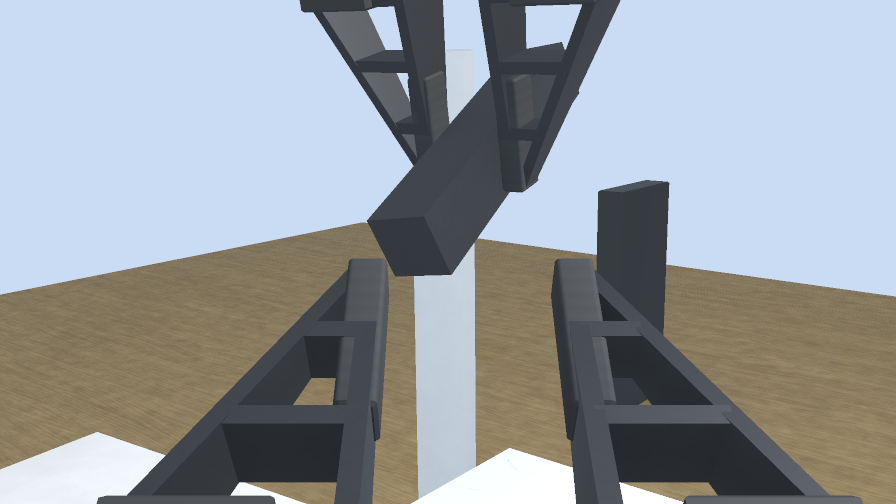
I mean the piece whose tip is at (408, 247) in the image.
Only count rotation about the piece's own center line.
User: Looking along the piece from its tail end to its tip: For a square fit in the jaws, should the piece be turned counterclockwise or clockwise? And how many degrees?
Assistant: counterclockwise, 9°

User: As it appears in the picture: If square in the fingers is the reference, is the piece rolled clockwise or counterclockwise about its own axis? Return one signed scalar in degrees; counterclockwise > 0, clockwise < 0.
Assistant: 9

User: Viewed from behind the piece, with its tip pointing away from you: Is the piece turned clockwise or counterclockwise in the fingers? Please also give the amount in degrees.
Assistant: clockwise, 9°
